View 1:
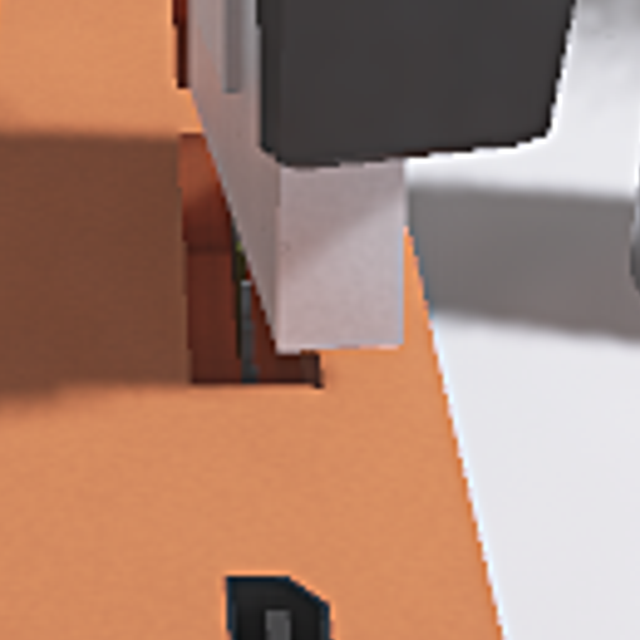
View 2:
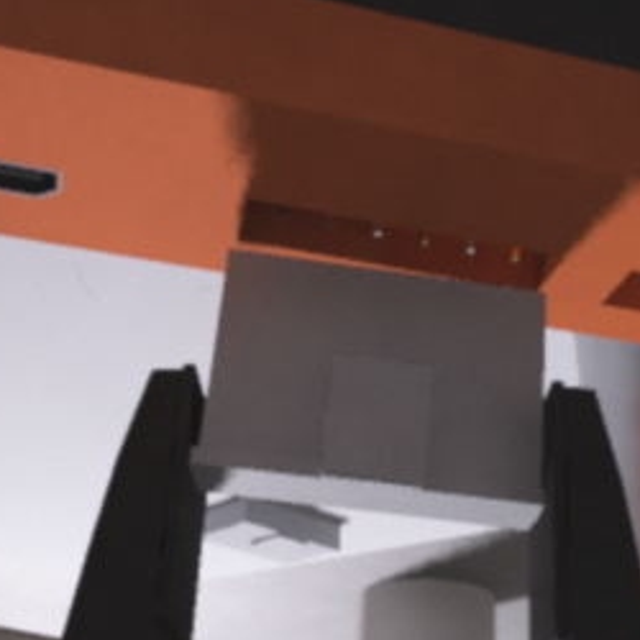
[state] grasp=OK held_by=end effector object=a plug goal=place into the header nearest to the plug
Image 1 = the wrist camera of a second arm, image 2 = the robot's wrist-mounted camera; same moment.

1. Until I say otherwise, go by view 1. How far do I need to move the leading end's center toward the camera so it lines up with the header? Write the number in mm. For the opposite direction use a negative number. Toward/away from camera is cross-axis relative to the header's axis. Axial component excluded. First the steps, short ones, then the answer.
View 1: leading end at (285, 207), header at (243, 247)
View 2: leading end at (385, 287), header at (401, 248)
Let g be the gap along the axis, d the offset away from view 1's camera, and s the offset to the right in view 1
s ≈ 3.2 mm
In view 1 it looks 3.0 mm out along the axis: 0.88 g + 0.47 d = 3.0
In view 2 it looks -1.9 mm across the axis (right is positive): 0.95 d - 0.31 s = -1.9
Solving: g = 3.9 mm, d = -1.0 mm
=> -1.0

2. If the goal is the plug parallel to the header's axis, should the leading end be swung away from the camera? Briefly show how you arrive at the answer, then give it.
If it were straight, the plug would be seen about 63° from end-on
It's seen about 60° from end-on
Its rear end leans 63 - 60 = 3° toward the camera, so its leading end points away from the camera
=> No

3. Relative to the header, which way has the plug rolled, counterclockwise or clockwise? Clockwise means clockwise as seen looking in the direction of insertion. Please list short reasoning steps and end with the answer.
Across its leading end, its midline runs from (229, 211) to (340, 204)
Matched to the header, that would run from (228, 207) to (341, 208)
So it's rolled about 7° counterclockwise
=> Counterclockwise

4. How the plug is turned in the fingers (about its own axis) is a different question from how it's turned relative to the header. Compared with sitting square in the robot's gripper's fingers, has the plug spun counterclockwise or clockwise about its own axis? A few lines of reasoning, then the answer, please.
Across its leading end, its midline runs from (229, 211) to (340, 204)
Square in the fingers, that would run from (230, 214) to (339, 201)
So it's rolled about 6° clockwise
=> Clockwise

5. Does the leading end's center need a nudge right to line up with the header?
No
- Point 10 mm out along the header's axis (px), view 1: (243, 126)
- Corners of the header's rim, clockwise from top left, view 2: (247, 198), (565, 257), (536, 293), (236, 240)
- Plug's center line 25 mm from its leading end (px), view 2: (368, 473)
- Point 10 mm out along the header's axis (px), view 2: (398, 320)
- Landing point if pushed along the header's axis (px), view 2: (386, 260)
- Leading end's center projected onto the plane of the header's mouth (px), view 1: (285, 254)

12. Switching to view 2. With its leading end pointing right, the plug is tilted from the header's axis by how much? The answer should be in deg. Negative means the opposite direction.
+2
